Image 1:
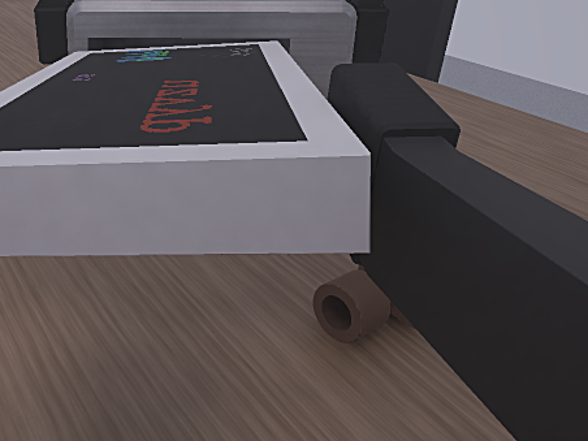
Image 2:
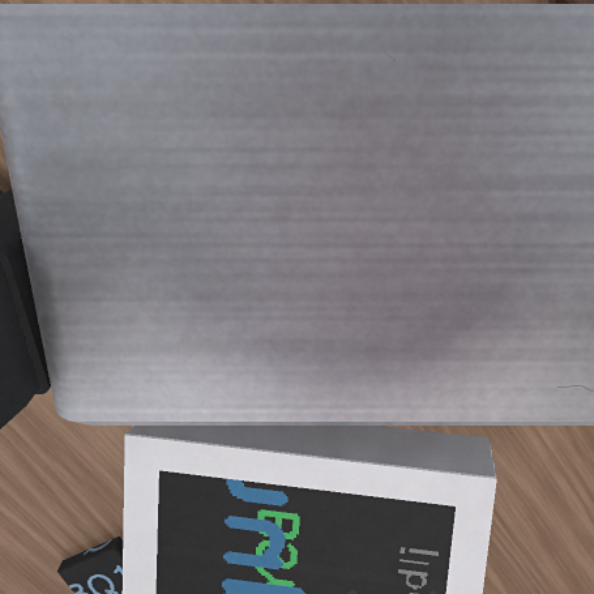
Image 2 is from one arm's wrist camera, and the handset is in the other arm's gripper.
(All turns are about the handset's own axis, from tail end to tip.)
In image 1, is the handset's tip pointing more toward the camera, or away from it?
Away
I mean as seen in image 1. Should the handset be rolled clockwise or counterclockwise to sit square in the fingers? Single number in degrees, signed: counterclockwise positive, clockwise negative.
-3
